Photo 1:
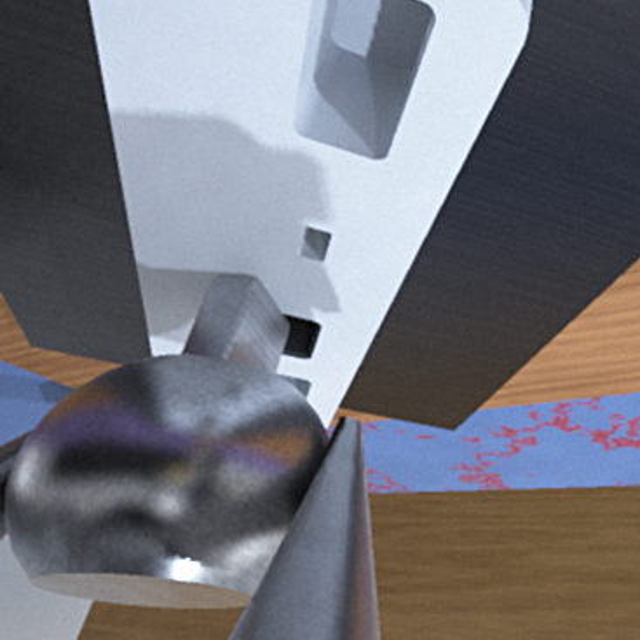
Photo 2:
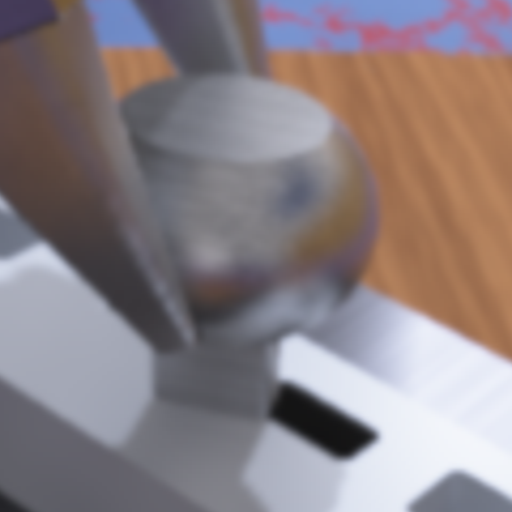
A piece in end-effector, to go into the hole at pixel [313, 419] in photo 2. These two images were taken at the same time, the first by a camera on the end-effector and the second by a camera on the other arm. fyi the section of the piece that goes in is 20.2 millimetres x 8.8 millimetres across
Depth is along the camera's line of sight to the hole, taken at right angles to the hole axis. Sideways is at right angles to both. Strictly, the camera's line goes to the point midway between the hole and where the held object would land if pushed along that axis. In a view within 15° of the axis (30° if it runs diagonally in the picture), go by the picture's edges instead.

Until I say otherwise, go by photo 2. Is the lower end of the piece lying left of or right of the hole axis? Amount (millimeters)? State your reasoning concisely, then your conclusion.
Tip at (215, 396), hole at (313, 419)
Gap along the axis ≈ 0.7 mm
Pushed straight in, it lands at (214, 400)
Its miss has a component of 99.9 px left
Scale that way ≈ 5.9 px/mm
Offset = 99.9 / 5.9 = 16.9 mm
So: 16.9 mm left
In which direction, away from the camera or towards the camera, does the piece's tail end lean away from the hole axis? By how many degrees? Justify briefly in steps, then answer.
If it were straight, the piece would be seen about 52° from end-on
It's seen about 55° from end-on
Its tail end leans 55 - 52 = 3° away from the camera, so its tip points towards the camera
So: 3° away
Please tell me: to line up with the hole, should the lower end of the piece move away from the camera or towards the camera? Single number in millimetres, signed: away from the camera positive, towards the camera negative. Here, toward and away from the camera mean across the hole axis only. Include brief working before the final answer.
Photo 2: tip at (215, 396), hole at (313, 419)
Photo 1: tip at (254, 302), hole at (290, 337)
Let g be the gap along the axis, d the offset away from photo 2's camera, and s the offset to the right in photo 2
s ≈ -16.9 mm
In photo 2 it looks 1.7 mm out along the axis: 0.78 g + 0.62 d + 0.03 s = 1.7
In photo 1 it looks -5.0 mm out along the axis: 0.92 g - 0.24 d + 0.3 s = -5.0
Solving: g = 0.8 mm, d = 2.6 mm
So: -2.6
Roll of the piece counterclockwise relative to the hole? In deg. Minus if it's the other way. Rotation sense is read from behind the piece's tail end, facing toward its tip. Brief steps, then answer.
Across its tip, its midline runs from (161, 385) to (269, 408)
Matched to the hole, that would run from (173, 374) to (258, 420)
So it's rolled about 25° counterclockwise
So: 25
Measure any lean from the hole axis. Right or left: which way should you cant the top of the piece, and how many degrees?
Right, 2 degrees
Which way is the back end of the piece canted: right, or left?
It's canted left.
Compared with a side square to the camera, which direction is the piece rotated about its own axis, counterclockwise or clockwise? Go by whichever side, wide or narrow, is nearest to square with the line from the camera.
Clockwise
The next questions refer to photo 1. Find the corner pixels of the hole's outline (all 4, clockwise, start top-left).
(272, 312), (318, 323), (306, 358), (265, 349)
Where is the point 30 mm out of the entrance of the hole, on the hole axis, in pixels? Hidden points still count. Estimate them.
(242, 477)
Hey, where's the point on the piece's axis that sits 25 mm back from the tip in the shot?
(210, 424)
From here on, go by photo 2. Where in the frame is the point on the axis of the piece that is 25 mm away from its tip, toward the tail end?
(220, 267)
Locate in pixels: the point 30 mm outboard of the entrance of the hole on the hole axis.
(331, 269)
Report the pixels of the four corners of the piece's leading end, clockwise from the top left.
(169, 372), (276, 395), (262, 421), (153, 398)
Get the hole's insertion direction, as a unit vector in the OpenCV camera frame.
[-0.11, 0.74, 0.66]
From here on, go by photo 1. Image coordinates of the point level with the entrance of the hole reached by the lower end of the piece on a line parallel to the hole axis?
(255, 299)
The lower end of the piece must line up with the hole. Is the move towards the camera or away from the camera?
Away
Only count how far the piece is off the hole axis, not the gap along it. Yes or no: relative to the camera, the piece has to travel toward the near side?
No
